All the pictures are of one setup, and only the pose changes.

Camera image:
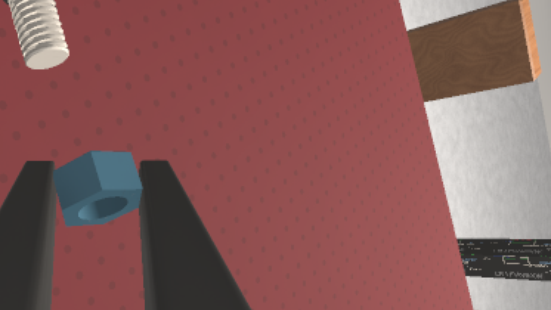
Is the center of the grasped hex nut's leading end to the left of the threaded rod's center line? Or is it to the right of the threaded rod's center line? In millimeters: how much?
right, 3.4 mm

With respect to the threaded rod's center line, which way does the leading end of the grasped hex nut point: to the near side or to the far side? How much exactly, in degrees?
far side, 15°

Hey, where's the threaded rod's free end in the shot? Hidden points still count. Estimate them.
(47, 59)

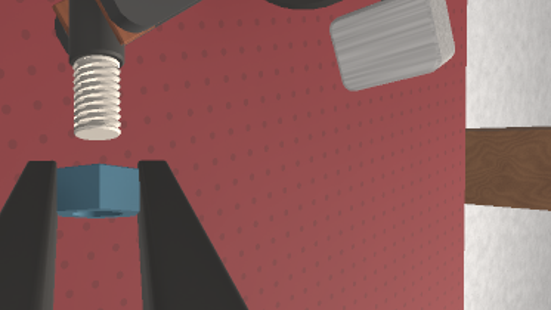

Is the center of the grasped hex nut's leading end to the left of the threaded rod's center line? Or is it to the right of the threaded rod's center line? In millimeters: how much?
0.0 mm

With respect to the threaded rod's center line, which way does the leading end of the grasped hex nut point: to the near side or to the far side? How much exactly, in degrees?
0°

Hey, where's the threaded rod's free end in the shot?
(97, 134)
